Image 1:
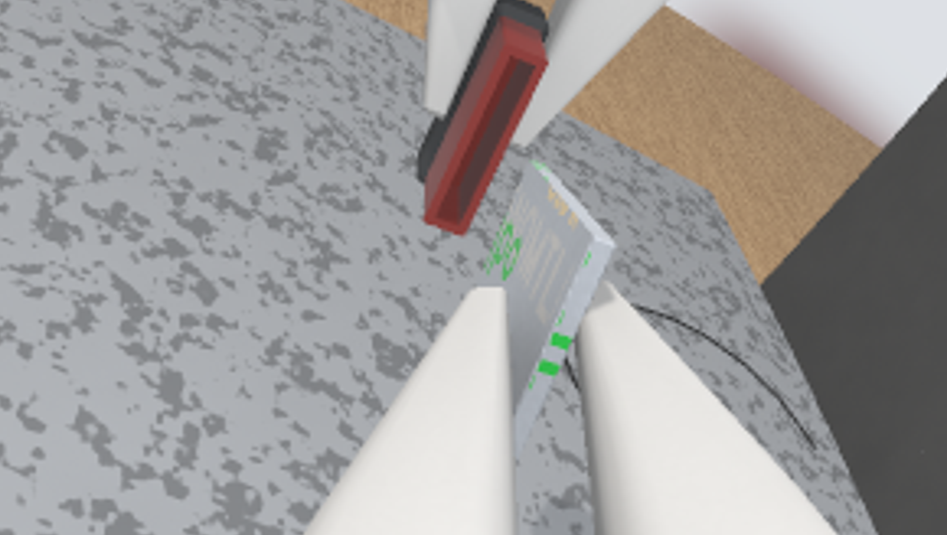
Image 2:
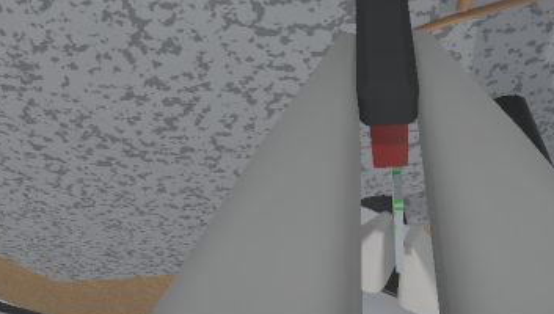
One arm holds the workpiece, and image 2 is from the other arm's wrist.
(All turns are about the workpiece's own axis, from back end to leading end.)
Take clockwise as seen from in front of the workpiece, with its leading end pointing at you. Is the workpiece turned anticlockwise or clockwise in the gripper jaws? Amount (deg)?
27° anticlockwise
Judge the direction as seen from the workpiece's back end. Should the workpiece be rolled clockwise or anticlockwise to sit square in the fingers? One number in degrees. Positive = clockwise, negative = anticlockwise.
-27
